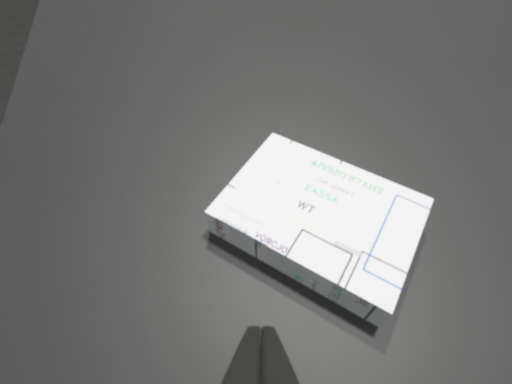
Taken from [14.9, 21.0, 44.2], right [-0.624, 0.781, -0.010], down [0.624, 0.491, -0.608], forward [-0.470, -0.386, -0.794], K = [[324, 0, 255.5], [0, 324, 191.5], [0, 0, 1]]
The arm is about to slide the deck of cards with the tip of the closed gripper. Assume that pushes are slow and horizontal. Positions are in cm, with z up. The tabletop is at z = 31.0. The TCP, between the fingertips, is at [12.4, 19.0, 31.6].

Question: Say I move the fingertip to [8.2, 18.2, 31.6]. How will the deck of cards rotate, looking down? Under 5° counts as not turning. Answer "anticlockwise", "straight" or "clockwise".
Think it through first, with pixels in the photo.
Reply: The push goes from [260, 331] to [304, 240].
In the photo, it goes mostly up.
The center of mass is at [317, 215].
The push's line passes through the center of mass.
Pushing up, through the center of mass, slides it with almost no turn.
Answer: straight
